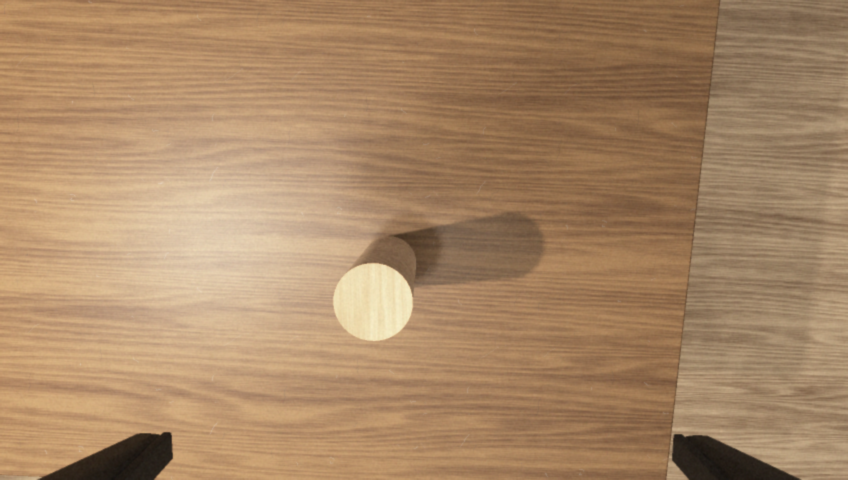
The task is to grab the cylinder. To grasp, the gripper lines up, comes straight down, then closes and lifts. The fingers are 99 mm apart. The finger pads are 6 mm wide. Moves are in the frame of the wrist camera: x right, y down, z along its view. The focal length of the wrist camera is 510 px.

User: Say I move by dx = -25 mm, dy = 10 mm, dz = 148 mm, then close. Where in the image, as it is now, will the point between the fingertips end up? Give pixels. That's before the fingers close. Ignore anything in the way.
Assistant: (372, 344)

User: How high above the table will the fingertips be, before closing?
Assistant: 125 mm

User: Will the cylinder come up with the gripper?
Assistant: No
